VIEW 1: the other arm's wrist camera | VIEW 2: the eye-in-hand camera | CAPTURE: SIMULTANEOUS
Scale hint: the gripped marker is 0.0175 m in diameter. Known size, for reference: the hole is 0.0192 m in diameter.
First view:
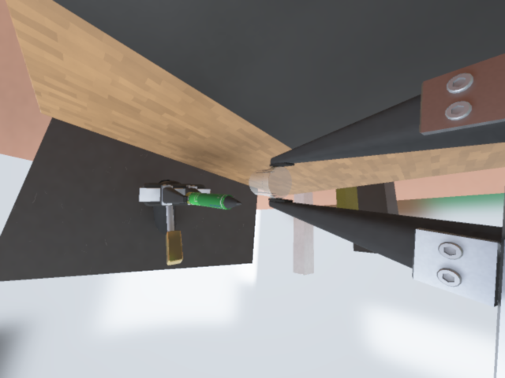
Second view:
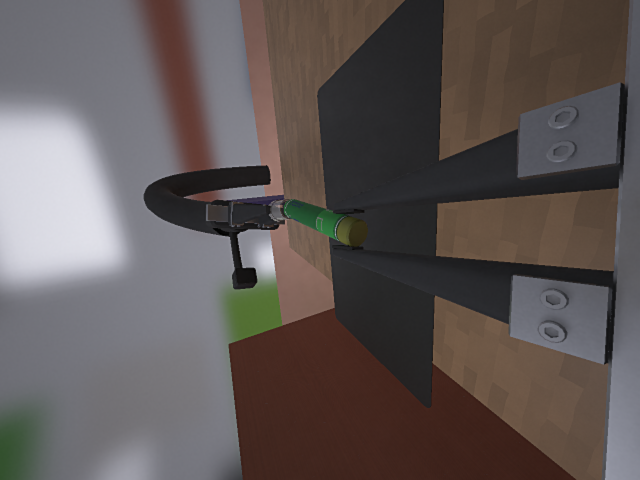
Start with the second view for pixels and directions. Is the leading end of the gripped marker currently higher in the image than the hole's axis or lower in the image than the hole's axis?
higher
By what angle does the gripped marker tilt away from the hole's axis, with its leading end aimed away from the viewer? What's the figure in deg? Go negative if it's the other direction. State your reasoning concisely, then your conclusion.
Leading end at (282, 204)
50 mm back along its center line: (309, 215)
If it were straight, that would be at (311, 199)
The difference has a component of 4.0 px toward the viewer
At about 1.04 px/mm, that's 4.0 / 1.04 = 3.8 mm
Its rear end leans asin(3.8 / 50) = 4° that way, so its leading end points away from the viewer
Final answer: 4
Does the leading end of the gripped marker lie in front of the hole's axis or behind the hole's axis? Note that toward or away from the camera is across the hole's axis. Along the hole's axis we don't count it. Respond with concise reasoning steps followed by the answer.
The second view: leading end at (282, 204), hole at (288, 209)
The first view: leading end at (241, 203), hole at (259, 182)
Let g be the gap along the axis, d the offset away from the second view's camera, and s the offset downward in the second view
s ≈ -5.4 mm
In the second view it looks -4.9 mm out along the axis: 0.48 g + 0.88 d + 0.02 s = -4.9
In the first view it looks 18.8 mm out along the axis: 0.59 g - 0.23 d + 0.77 s = 18.8
Solving: g = 30.3 mm, d = -22.0 mm
Final answer: in front
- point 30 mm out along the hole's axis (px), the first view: (242, 182)
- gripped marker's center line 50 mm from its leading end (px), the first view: (213, 200)
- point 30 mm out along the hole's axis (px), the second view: (302, 206)
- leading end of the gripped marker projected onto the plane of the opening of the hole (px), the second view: (270, 207)
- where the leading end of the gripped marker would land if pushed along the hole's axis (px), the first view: (258, 206)
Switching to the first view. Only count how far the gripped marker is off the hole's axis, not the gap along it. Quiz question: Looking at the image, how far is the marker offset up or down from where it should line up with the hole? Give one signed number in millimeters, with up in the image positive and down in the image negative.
-22.6 mm
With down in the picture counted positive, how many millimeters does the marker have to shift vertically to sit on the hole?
-22.6 mm
